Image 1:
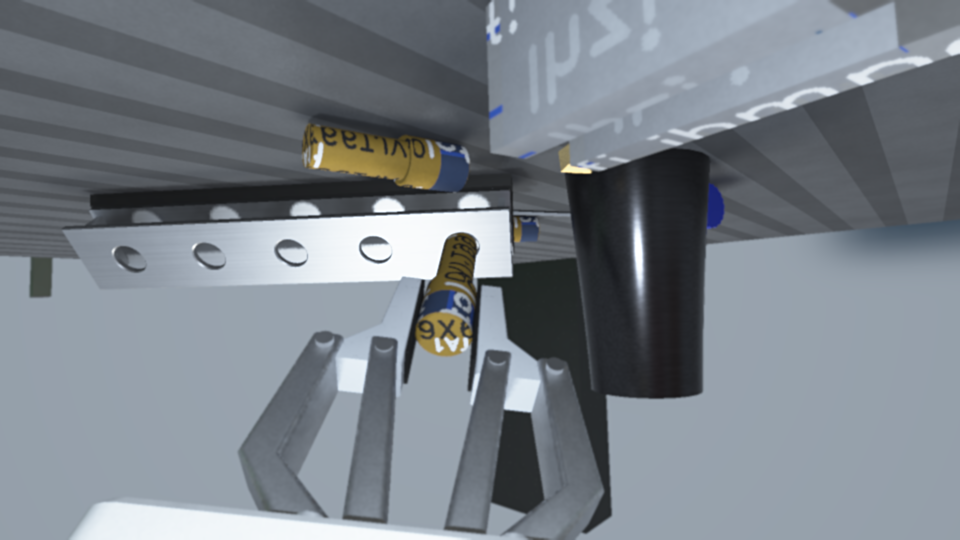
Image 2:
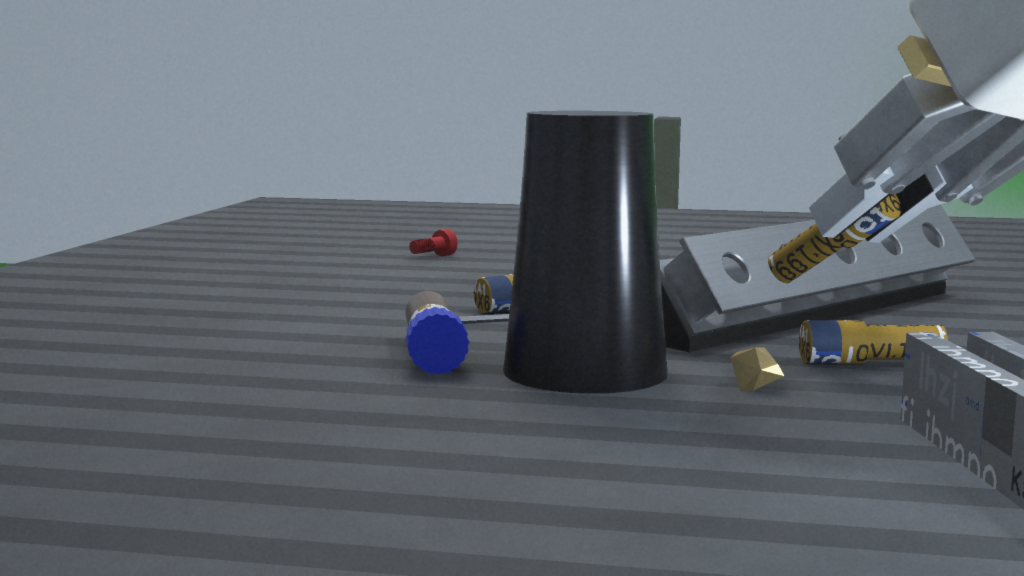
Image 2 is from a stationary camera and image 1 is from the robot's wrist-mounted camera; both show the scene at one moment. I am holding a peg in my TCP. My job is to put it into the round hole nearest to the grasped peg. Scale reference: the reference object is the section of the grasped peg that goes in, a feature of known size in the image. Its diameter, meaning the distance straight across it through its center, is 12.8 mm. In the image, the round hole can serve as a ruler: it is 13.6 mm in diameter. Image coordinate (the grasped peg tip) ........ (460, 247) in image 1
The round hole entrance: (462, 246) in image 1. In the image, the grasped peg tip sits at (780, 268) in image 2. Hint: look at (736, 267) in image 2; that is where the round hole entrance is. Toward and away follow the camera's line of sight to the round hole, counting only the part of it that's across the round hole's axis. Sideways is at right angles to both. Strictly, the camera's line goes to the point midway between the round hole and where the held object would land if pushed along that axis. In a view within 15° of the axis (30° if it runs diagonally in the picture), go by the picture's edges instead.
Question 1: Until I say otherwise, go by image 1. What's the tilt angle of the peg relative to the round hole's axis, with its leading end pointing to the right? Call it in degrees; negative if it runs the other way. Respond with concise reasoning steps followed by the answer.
Leading end at (460, 247)
50 mm back along its center line: (443, 332)
If it were straight, that would be at (446, 339)
The difference has a component of 3.2 px to the left
At about 3.45 px/mm, that's 3.2 / 3.45 = 0.9 mm
Its back end leans asin(0.9 / 50) = 1° that way, so its leading end points to the right
So: +1
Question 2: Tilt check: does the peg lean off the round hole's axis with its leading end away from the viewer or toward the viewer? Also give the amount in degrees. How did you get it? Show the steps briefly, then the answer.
If it were straight, the peg would be seen about 33° from end-on
It's seen about 30° from end-on
Its back end leans 33 - 30 = 3° toward the viewer, so its leading end points away from the viewer
So: 3° away
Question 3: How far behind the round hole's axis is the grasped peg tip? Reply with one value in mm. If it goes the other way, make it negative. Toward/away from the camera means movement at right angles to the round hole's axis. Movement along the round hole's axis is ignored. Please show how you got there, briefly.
Image 1: leading end at (460, 247), round hole at (462, 246)
Image 2: leading end at (780, 268), round hole at (736, 267)
Let g be the gap along the axis, d the offset away from image 1's camera, and s the offset to the right in image 1
s ≈ -0.8 mm
In image 1 it looks 0.4 mm out along the axis: 0.54 g + 0.84 d = 0.4
In image 2 it looks 12.6 mm out along the axis: 0.82 g + 0.29 d - 0.49 s = 12.6
Solving: g = 19.1 mm, d = -11.8 mm
So: -11.8
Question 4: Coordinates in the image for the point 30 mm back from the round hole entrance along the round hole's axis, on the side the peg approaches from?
(456, 290)
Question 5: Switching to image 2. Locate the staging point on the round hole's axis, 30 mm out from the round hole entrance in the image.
(788, 226)
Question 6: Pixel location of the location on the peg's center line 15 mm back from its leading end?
(809, 248)
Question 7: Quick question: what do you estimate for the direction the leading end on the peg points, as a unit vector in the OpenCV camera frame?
[-0.55, 0.47, 0.69]
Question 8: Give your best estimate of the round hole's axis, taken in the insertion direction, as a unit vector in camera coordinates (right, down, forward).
[-0.53, 0.51, 0.68]
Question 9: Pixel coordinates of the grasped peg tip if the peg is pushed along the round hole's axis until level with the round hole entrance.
(747, 293)
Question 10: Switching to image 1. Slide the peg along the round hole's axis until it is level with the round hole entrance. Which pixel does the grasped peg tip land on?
(464, 222)
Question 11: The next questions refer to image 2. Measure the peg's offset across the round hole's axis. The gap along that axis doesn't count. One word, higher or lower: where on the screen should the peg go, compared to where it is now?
higher
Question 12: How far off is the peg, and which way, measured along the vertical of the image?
10.5 mm toward the bottom
